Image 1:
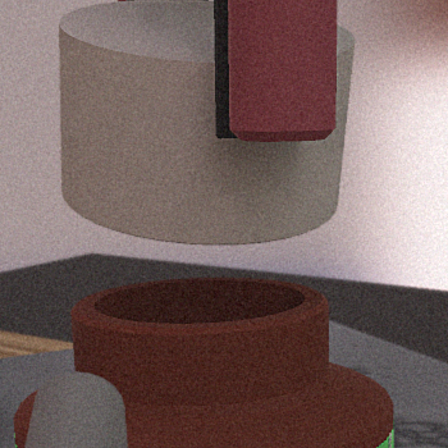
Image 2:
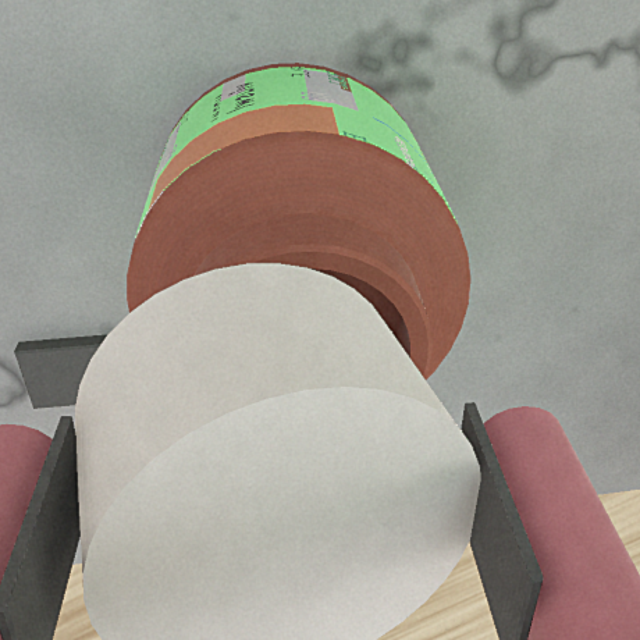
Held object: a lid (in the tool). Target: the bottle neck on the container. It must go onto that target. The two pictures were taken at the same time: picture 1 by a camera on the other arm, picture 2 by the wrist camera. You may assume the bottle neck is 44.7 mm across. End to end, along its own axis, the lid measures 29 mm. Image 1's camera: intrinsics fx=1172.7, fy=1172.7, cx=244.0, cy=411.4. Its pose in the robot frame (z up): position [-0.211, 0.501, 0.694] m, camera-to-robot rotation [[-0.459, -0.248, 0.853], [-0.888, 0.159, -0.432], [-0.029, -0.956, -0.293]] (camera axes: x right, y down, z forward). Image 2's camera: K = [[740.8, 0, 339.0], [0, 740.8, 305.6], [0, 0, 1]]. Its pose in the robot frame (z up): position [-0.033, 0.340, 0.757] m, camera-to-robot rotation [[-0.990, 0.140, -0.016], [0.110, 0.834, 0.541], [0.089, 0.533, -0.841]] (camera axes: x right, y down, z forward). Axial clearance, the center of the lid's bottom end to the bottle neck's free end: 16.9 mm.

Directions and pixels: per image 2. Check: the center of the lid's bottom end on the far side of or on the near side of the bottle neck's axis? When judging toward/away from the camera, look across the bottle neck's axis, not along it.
Near side
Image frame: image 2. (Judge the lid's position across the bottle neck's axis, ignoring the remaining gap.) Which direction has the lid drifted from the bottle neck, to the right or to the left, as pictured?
It has drifted to the left.
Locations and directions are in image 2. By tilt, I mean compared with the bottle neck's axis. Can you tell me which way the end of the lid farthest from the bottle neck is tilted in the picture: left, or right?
Right
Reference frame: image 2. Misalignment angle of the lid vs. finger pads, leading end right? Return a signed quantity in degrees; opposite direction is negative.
-13
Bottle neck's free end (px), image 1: (199, 300)
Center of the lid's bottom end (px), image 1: (200, 194)
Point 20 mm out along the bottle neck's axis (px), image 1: (194, 183)
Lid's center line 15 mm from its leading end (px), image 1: (204, 111)
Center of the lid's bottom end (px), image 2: (246, 406)
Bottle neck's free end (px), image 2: (307, 359)
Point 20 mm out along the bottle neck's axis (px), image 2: (314, 437)
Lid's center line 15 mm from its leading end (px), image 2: (270, 474)
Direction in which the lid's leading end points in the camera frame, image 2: [-0.32, -0.50, 0.80]
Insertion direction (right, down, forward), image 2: [-0.09, -0.53, 0.84]
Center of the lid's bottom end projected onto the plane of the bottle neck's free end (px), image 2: (247, 342)
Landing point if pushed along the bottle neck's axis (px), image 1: (204, 287)
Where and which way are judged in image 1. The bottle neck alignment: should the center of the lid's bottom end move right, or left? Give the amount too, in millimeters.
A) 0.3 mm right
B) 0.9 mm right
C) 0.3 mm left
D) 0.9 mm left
D
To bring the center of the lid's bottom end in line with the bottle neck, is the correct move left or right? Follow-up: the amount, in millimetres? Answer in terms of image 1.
Left, 0.9 mm
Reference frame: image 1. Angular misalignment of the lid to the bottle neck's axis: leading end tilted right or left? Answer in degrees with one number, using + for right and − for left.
-5
